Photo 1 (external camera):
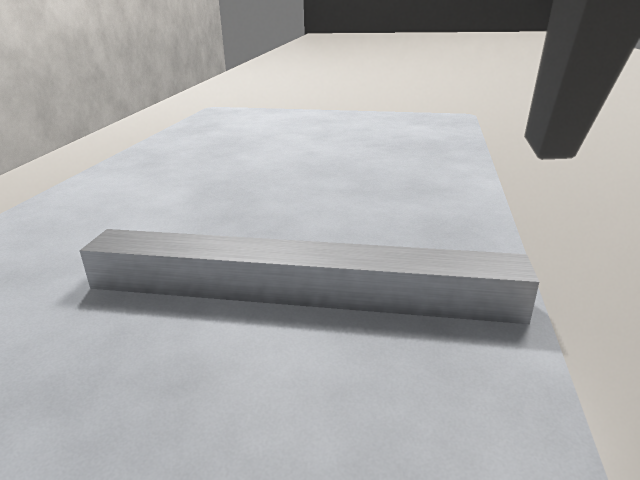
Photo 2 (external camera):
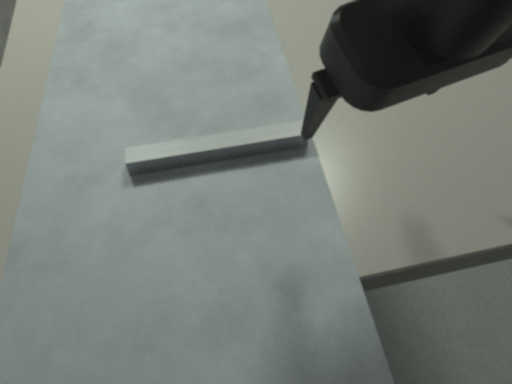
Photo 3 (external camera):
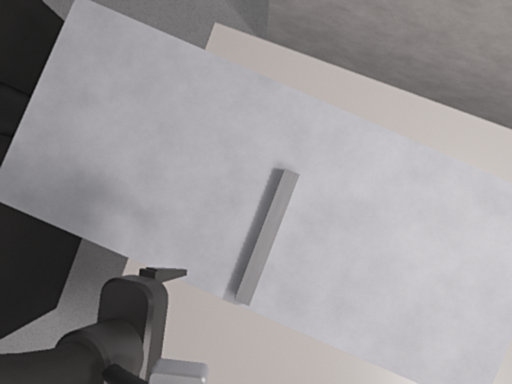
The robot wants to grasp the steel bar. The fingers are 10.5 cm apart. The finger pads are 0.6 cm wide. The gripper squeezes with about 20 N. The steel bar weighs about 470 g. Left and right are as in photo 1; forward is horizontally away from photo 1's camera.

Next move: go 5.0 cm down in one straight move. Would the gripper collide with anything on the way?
No
